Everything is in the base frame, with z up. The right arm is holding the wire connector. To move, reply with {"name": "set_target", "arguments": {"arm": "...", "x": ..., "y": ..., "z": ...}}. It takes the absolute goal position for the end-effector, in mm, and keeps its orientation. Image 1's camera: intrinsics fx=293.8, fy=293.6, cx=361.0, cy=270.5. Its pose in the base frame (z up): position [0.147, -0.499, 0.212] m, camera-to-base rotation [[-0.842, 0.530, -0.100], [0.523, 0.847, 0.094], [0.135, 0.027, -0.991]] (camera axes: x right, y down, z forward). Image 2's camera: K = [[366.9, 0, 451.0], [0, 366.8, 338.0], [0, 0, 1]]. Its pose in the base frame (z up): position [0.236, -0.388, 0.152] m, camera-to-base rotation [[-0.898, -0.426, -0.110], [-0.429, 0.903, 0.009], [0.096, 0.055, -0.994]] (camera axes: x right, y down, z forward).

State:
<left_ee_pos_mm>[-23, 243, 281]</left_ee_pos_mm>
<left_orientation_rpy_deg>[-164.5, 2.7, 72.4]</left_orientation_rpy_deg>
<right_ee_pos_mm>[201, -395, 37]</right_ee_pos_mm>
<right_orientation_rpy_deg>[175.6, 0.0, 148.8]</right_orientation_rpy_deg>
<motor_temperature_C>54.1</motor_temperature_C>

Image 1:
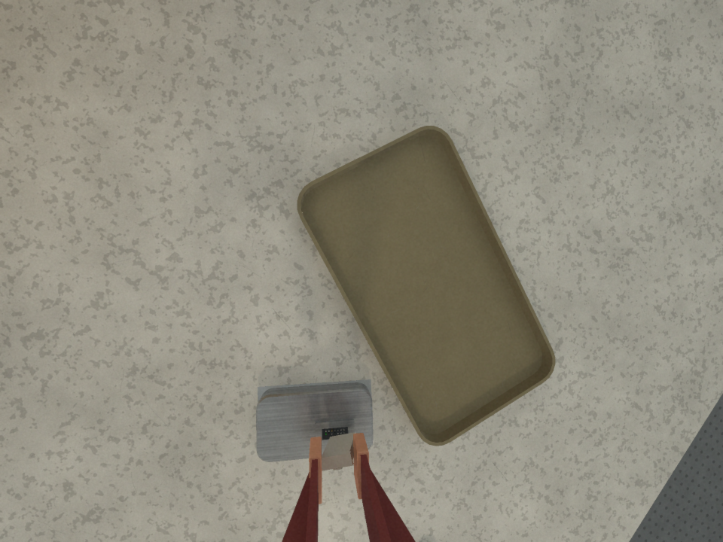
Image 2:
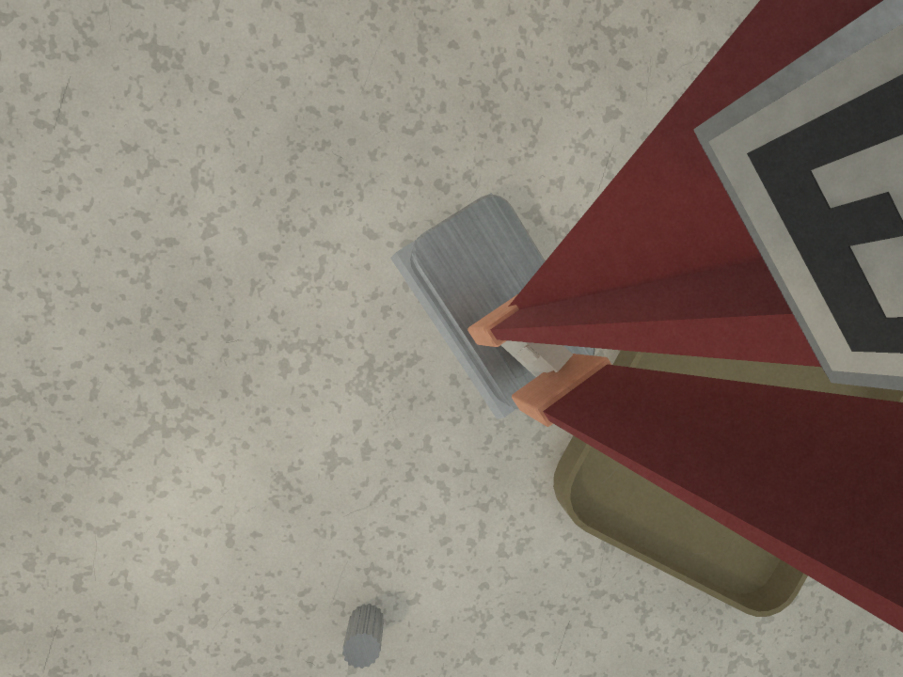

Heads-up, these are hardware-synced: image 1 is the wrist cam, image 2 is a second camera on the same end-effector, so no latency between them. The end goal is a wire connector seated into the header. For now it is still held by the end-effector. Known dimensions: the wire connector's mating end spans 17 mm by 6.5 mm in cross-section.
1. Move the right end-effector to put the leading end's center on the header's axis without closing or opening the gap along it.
{"name": "set_target", "arguments": {"arm": "right", "x": 205, "y": -399, "z": 37}}

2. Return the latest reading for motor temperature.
54.1 C

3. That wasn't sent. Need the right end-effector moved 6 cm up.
{"name": "set_target", "arguments": {"arm": "right", "x": 201, "y": -395, "z": 97}}
